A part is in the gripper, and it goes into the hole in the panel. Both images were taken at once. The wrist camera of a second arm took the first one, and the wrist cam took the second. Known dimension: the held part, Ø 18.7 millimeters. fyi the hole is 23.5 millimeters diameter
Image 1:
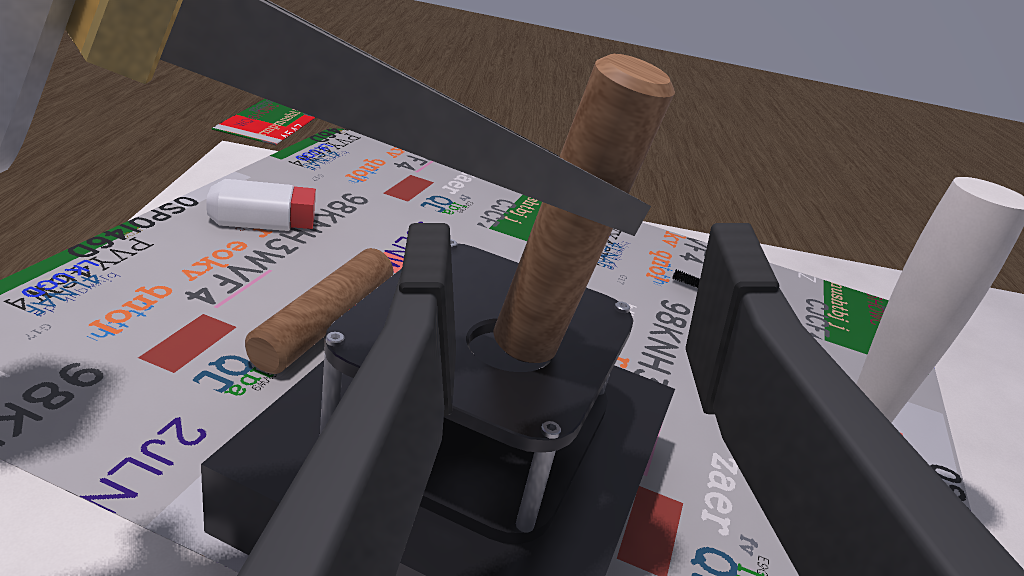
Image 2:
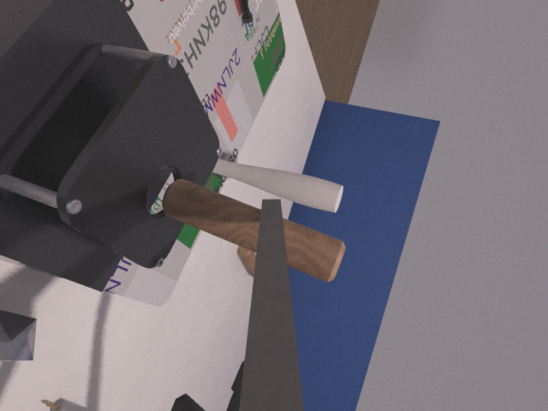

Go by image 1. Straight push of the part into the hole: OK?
No. Tilt the part's rear end 8° left and 4° away from the camera, pivoting on its tip. Move the part 3.6 mm left. Then guide it straight in.
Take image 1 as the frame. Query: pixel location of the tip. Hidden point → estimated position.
(523, 344)
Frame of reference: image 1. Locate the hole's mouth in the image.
(510, 343)
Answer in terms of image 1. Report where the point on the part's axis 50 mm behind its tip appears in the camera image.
(586, 193)
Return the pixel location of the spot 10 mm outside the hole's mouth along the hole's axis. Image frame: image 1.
(516, 314)
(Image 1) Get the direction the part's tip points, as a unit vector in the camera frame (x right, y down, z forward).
[-0.30, 0.77, 0.56]
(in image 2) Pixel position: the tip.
(171, 196)
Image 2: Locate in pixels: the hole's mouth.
(165, 192)
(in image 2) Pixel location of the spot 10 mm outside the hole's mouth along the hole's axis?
(183, 197)
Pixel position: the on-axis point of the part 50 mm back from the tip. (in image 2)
(269, 235)
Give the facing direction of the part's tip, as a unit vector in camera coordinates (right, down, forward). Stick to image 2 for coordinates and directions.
[-0.92, -0.35, 0.19]
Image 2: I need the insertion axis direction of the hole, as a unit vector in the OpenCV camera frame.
[-0.91, -0.27, 0.31]
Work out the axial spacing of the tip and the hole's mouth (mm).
1.2 mm
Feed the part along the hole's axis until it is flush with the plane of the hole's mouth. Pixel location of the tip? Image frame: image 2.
(169, 195)
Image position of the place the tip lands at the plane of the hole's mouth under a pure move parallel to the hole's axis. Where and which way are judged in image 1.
(522, 348)
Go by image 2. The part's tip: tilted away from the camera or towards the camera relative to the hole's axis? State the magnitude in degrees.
towards, 7°
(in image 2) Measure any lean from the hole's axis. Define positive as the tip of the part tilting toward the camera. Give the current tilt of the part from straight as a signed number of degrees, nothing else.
7
